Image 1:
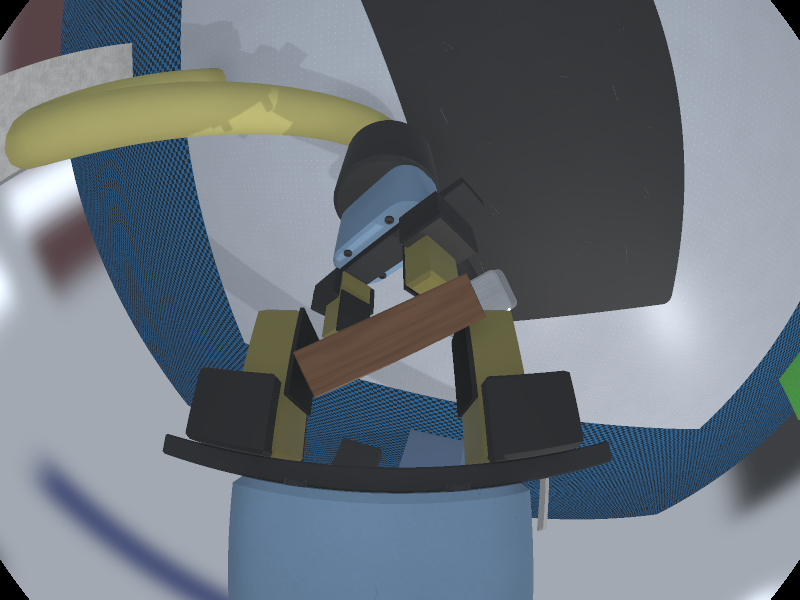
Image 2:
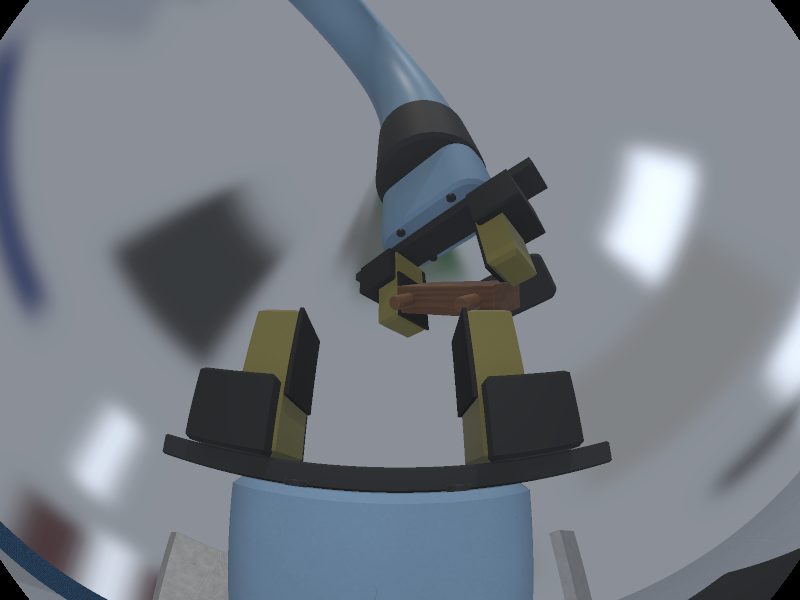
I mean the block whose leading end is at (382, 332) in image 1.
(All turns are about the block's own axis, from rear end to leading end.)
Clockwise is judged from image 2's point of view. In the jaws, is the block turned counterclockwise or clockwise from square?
Clockwise
